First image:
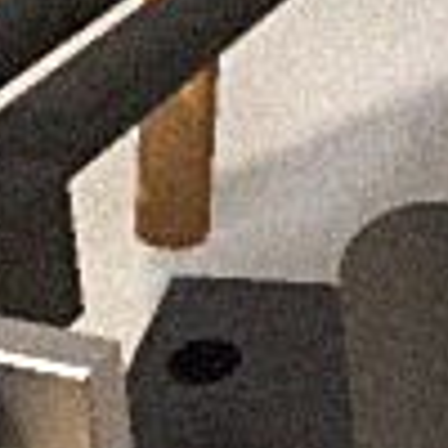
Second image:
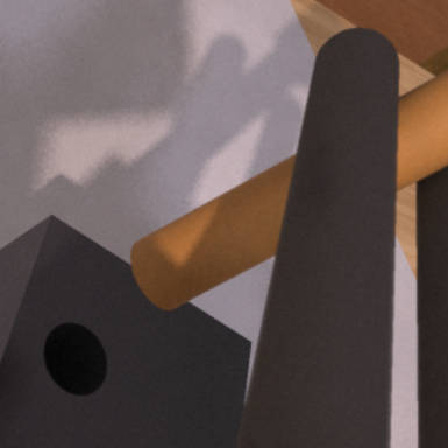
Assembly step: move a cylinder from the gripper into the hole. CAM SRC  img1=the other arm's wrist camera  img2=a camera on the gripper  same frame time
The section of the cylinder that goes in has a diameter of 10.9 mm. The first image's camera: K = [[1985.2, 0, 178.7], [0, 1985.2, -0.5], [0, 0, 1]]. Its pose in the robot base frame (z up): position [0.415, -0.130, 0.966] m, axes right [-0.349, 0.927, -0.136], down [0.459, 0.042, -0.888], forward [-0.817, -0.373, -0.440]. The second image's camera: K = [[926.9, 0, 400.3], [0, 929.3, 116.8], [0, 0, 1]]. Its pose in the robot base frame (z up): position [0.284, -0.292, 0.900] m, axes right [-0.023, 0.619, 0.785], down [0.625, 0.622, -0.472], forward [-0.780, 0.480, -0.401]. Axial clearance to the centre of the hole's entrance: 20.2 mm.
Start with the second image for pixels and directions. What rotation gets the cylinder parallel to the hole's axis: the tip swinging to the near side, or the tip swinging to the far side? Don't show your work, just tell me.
Far side

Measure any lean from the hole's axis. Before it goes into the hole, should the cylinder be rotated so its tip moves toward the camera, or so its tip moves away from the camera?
It should be rotated so its tip moves away from the camera.

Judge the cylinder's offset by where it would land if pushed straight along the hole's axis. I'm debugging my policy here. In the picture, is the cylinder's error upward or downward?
Upward

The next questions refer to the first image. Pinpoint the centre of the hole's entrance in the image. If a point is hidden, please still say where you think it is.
[204, 361]

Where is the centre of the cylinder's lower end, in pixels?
[171, 231]

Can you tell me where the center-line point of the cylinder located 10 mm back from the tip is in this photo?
[174, 169]

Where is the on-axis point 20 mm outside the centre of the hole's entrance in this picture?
[185, 247]

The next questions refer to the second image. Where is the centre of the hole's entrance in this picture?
[76, 358]

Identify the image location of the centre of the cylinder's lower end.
[156, 274]

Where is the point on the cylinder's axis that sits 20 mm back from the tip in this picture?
[273, 211]

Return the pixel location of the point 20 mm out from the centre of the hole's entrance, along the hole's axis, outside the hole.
[168, 306]

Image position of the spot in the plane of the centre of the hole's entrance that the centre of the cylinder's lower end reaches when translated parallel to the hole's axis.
[65, 328]

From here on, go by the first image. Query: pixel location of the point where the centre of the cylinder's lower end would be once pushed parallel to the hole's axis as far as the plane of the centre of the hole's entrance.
[190, 344]

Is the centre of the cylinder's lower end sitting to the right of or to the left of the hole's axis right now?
Left

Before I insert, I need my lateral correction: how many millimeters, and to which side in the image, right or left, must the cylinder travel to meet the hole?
1.6 mm, right

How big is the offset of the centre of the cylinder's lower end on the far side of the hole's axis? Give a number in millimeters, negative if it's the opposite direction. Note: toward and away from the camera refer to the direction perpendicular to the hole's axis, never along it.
4.5

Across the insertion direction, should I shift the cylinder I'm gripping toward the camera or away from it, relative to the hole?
I should shift it toward the camera.
